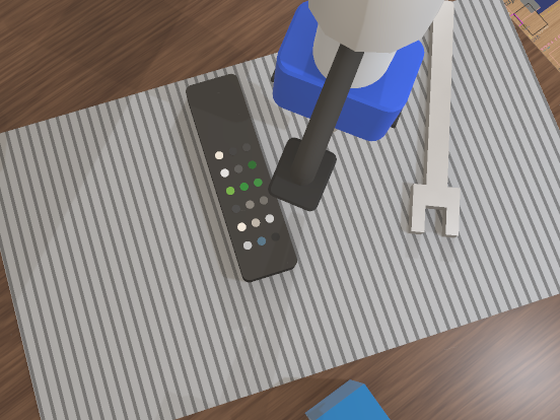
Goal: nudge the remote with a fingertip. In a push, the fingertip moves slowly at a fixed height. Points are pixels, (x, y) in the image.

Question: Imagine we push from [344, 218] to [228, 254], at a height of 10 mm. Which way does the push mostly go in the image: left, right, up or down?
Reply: left

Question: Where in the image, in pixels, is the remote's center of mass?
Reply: [239, 176]

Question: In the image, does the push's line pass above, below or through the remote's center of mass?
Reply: Below it

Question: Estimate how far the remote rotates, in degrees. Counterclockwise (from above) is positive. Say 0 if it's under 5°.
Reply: -31
